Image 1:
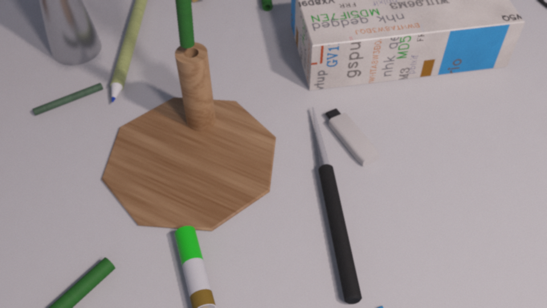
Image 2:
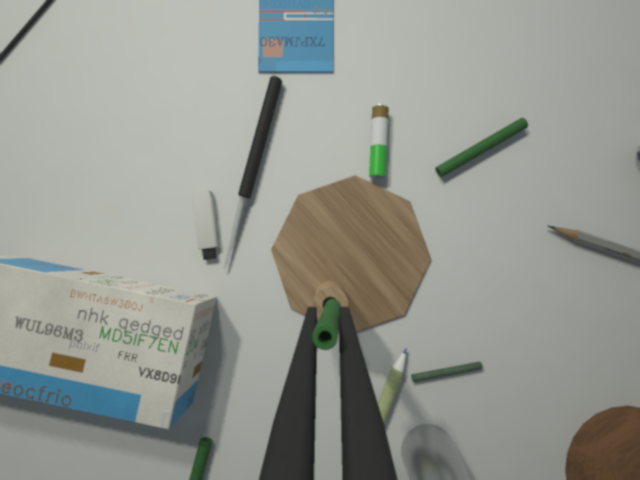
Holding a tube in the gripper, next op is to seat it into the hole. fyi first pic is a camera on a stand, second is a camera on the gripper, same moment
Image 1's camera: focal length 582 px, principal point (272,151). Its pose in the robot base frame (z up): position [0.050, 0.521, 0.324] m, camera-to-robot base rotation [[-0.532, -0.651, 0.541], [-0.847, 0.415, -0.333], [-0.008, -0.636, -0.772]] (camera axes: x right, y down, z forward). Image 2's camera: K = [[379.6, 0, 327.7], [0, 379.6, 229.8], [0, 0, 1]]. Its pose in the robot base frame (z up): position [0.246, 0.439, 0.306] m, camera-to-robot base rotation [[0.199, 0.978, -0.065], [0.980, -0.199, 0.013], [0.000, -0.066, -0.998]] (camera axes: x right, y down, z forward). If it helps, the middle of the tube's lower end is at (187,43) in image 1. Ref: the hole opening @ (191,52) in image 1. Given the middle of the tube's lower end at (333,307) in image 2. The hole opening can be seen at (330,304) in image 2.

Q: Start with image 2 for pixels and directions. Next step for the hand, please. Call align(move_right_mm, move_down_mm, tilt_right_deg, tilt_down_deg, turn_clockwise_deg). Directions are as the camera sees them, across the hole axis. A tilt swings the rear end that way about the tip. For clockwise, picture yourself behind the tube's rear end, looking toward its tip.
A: align(-1.2, -0.2, 3, 0, 0)

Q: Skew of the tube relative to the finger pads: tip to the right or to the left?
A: right
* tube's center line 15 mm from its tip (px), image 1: (185,19)
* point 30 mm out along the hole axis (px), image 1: (183,4)
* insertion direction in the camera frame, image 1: [0.01, 0.64, 0.77]
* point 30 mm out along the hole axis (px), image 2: (330,314)
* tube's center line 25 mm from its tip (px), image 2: (330,316)
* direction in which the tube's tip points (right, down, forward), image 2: [0.05, 0.06, 1.00]
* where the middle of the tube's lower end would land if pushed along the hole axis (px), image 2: (333,305)
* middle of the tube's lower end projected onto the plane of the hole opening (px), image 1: (188,53)

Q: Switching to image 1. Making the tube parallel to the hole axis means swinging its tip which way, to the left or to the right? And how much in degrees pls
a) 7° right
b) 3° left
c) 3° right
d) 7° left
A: c

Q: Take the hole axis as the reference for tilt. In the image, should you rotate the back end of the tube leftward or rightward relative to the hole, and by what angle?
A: Leftward, 3°
